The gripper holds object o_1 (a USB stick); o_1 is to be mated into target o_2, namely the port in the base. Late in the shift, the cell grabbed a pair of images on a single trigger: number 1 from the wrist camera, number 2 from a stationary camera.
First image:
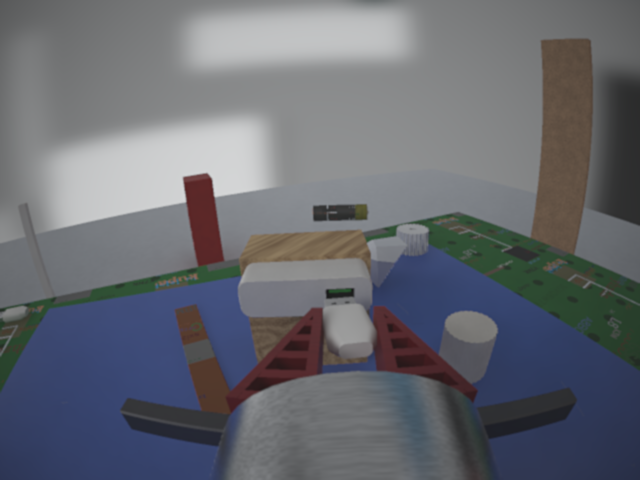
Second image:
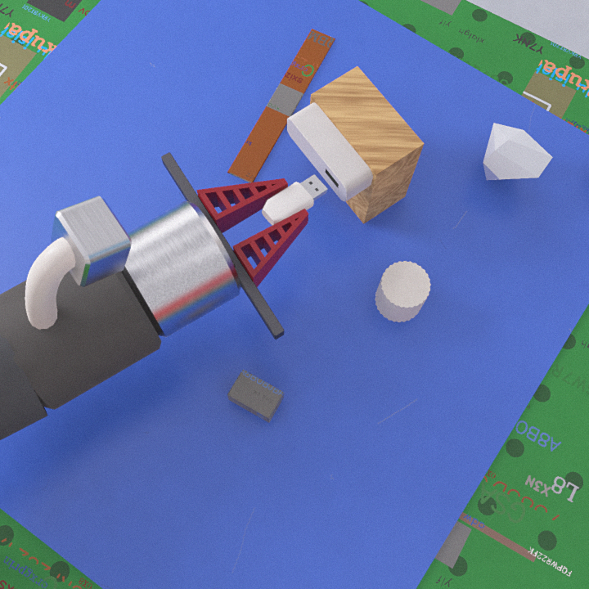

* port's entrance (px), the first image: (340, 293)
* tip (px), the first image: (338, 303)
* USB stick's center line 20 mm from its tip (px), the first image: (346, 323)
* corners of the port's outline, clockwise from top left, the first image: (325, 289), (354, 287), (354, 297), (325, 299)
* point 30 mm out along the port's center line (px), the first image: (346, 336)
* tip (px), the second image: (320, 183)
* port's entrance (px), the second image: (331, 178)
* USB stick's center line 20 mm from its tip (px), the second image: (294, 200)
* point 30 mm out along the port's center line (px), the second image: (289, 205)
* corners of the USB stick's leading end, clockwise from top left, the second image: (314, 174), (328, 188), (326, 193), (313, 178)
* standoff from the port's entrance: 7 mm
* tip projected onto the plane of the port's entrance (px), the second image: (330, 177)
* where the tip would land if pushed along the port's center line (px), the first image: (337, 294)

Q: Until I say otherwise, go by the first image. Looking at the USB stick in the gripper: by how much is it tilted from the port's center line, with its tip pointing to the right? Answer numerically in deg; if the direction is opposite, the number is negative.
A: -5

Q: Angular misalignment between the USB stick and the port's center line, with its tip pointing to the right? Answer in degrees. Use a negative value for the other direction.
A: -5

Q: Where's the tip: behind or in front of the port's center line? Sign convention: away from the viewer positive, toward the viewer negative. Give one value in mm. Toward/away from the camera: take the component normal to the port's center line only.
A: 0

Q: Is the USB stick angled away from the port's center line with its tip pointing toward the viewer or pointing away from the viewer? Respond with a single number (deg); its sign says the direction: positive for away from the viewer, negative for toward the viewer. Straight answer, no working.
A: +10

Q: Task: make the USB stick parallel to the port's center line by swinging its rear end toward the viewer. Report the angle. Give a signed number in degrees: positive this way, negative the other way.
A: -10

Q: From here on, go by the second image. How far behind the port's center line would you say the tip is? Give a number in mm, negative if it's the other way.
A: +1
